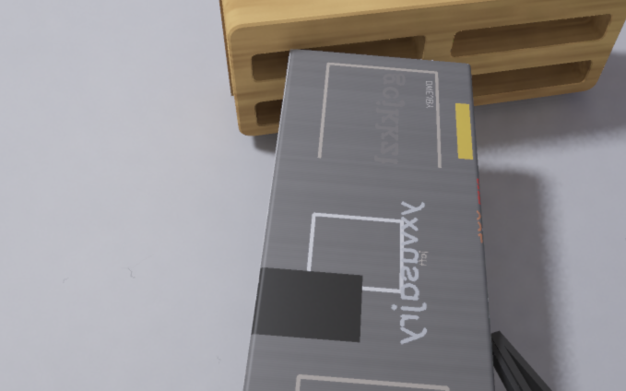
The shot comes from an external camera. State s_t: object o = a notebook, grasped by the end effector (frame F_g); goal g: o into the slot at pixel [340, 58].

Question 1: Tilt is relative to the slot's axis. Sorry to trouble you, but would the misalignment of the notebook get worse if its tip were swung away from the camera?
No
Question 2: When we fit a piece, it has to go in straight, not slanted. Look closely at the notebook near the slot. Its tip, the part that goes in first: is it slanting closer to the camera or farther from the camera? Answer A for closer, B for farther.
A
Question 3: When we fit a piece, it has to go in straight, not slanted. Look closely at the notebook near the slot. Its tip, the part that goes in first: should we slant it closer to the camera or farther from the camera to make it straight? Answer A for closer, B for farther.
B
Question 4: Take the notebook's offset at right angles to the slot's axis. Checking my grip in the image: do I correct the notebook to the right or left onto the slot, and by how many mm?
Left, 13 mm
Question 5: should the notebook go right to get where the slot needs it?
no
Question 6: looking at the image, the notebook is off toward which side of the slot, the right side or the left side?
the right side
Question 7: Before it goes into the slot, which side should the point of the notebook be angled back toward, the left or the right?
It should be angled back toward the left.
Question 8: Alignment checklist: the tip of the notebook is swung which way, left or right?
right
